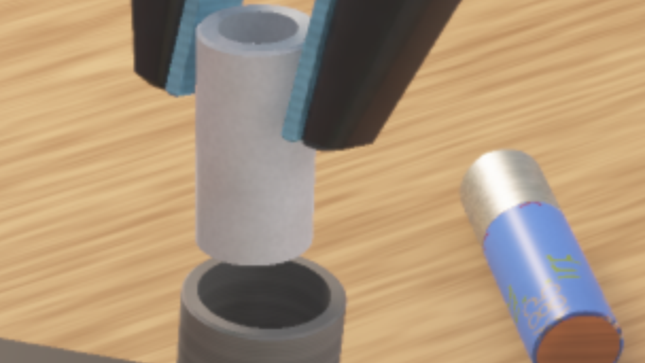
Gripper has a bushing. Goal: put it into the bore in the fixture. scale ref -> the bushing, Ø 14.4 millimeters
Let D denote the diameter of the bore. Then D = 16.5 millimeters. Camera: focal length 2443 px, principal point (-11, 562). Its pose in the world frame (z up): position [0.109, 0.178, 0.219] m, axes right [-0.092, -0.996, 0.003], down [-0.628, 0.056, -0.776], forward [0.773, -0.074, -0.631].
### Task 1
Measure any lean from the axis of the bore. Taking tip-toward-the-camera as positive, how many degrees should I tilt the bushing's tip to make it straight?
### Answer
-3.2 degrees

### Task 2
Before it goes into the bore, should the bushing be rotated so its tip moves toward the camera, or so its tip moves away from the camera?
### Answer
It should be rotated so its tip moves away from the camera.

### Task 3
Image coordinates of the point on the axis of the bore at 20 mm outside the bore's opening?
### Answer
(276, 148)

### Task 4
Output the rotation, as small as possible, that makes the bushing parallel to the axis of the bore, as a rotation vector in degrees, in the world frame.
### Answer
[2, -4, 0]

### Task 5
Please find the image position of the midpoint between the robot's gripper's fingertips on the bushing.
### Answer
(250, 114)

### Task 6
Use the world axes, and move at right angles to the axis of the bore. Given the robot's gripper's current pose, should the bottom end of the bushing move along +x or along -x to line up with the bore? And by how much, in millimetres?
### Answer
5 mm -x

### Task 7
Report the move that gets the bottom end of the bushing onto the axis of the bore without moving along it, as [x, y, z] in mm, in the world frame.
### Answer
[-4.5, -0.9, 0.0]

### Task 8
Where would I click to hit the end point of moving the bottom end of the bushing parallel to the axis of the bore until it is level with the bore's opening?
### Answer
(250, 272)

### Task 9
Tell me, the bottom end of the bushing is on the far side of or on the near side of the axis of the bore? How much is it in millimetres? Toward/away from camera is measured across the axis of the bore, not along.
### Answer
4 mm to the far side

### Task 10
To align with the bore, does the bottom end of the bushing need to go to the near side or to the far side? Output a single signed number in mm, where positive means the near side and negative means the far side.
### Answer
4

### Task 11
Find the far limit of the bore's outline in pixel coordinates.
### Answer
(266, 256)

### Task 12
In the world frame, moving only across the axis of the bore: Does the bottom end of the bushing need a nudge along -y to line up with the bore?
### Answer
Yes

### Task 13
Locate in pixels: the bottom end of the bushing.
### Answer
(253, 237)

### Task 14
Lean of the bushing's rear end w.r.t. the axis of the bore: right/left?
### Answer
Left

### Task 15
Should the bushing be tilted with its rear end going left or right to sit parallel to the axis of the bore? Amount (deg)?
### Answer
3.2° right

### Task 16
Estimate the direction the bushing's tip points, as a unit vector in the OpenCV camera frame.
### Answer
[0.04, 0.81, 0.58]

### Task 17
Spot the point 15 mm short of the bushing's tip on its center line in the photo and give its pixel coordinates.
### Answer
(255, 125)

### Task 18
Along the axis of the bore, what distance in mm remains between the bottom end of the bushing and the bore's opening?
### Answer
5 mm

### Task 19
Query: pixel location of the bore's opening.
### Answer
(264, 291)
